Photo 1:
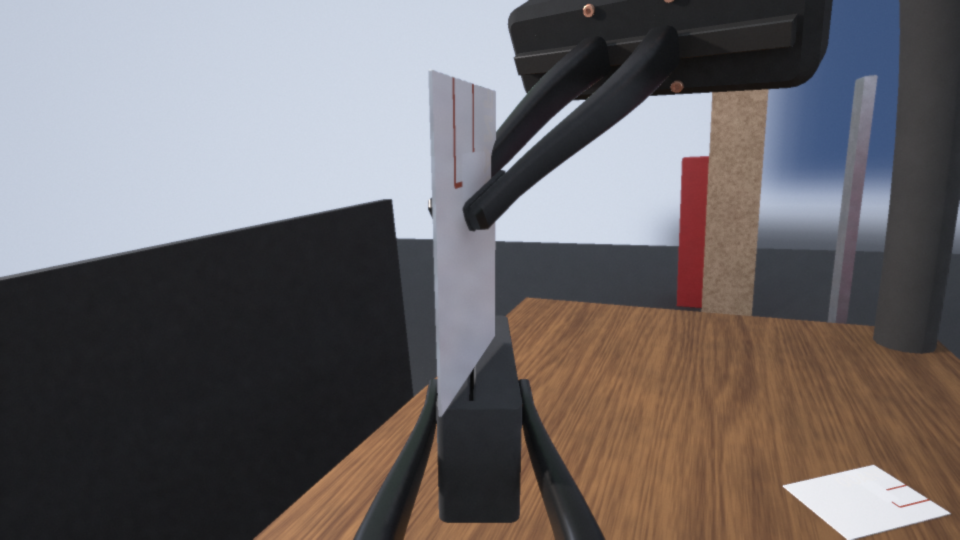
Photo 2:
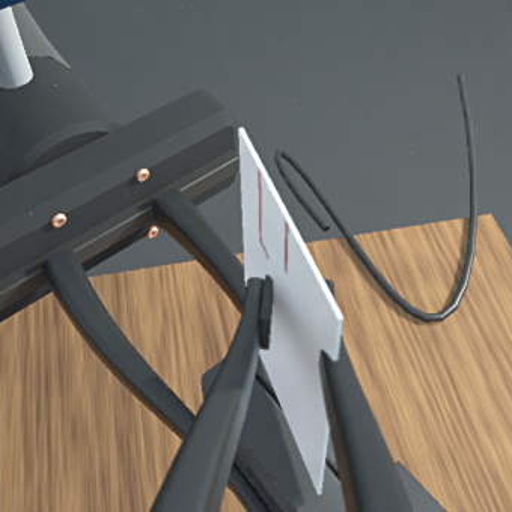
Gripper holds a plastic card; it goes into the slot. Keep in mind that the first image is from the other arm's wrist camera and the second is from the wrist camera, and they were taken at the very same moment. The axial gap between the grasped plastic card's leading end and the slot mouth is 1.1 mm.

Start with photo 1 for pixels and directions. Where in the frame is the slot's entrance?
(472, 359)
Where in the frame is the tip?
(471, 370)
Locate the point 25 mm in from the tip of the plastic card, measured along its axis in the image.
(470, 295)
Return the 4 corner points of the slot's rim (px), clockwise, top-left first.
(471, 330), (475, 330), (473, 398), (468, 398)
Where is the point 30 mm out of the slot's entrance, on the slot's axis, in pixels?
(472, 273)
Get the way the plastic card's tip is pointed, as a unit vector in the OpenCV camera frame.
[0.00, 0.97, 0.26]
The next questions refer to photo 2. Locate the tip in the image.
(280, 401)
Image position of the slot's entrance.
(303, 432)
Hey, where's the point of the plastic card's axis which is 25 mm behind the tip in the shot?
(281, 357)
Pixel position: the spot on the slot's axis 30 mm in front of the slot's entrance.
(309, 384)
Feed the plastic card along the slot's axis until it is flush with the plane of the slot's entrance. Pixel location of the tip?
(280, 402)
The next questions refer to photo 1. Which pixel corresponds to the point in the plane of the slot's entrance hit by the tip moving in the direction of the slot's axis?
(471, 373)
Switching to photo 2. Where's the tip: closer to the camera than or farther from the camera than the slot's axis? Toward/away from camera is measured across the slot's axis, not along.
farther
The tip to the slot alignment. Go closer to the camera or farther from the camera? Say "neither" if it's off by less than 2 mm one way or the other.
closer
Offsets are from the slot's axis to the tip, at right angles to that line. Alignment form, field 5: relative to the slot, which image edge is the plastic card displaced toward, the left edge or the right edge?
Left edge
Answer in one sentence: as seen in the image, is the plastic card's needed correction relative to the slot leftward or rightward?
Its needed correction is rightward.
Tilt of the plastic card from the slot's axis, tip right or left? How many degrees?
1° right
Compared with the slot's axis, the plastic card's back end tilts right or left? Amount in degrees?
1° left
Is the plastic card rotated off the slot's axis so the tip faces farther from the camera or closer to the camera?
closer
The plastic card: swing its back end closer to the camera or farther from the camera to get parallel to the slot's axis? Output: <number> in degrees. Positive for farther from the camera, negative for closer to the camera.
-2
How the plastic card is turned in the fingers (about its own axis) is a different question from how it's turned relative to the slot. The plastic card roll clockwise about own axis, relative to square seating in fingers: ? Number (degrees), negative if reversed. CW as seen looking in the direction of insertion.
-24
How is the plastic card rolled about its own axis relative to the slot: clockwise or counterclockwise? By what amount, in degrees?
17° clockwise
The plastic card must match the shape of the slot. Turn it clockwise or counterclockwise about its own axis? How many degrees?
17° counterclockwise
